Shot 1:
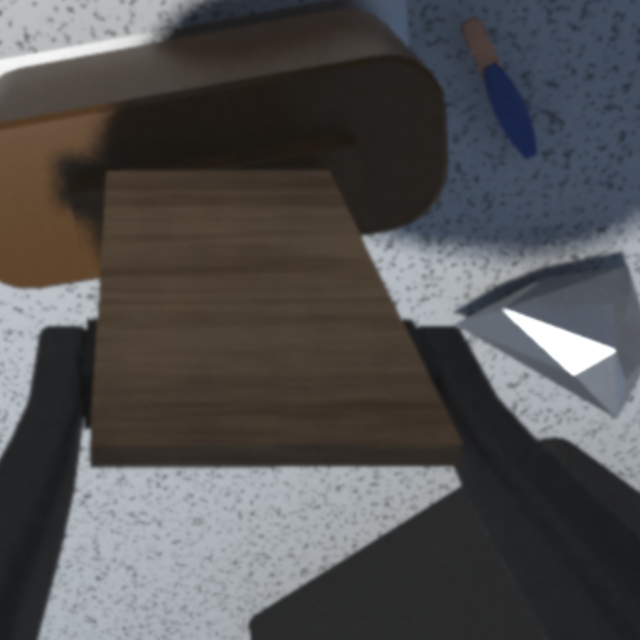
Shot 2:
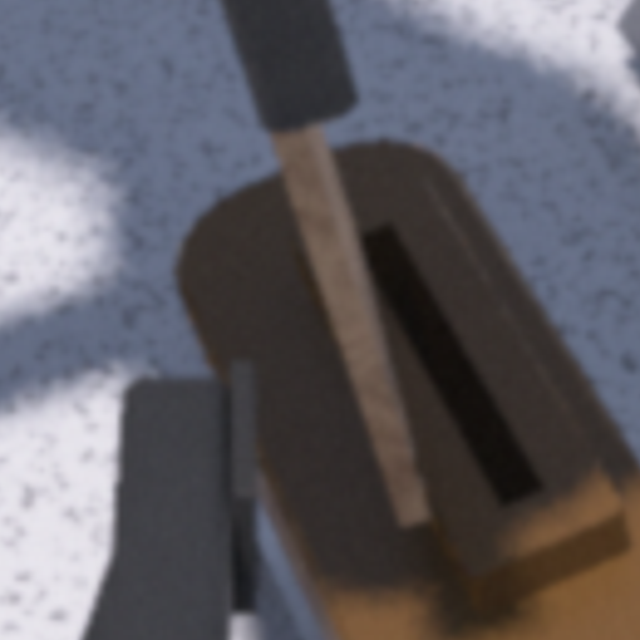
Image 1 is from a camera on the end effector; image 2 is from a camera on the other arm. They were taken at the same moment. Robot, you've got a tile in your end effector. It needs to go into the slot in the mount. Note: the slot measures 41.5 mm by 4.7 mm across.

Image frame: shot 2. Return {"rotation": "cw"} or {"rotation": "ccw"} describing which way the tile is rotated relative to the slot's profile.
{"rotation": "cw"}
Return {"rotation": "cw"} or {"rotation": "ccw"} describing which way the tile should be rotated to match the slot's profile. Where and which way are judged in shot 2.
{"rotation": "ccw"}
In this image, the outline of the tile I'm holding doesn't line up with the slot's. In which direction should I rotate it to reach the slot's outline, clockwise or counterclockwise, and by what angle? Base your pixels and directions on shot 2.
Counterclockwise, 10°.
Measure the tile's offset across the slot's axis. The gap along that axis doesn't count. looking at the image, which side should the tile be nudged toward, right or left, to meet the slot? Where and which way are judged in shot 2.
right
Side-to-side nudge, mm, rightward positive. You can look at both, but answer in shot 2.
6.7 mm
